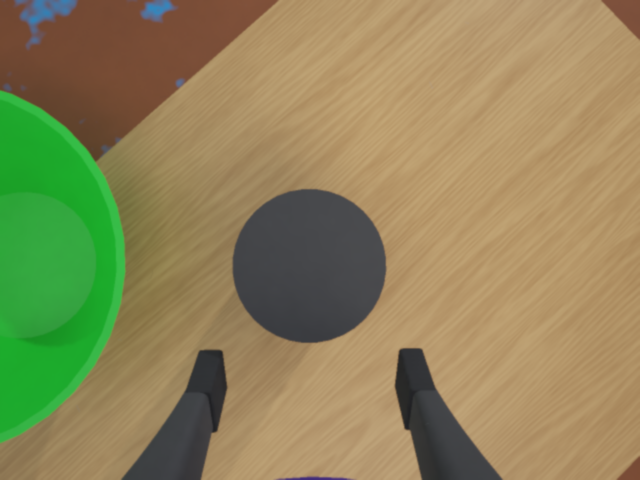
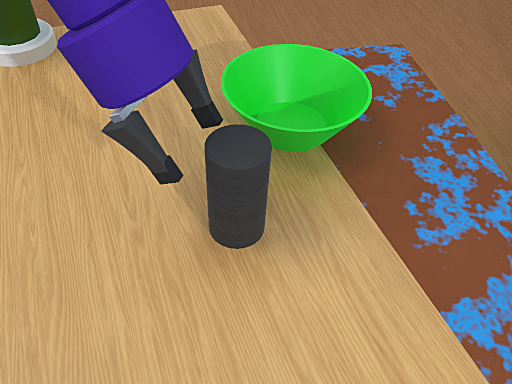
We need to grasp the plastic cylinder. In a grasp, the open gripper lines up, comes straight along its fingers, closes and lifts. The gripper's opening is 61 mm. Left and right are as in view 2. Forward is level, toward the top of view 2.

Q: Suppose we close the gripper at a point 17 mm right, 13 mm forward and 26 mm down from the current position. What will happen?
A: A finger hits the plastic cylinder on the way in.
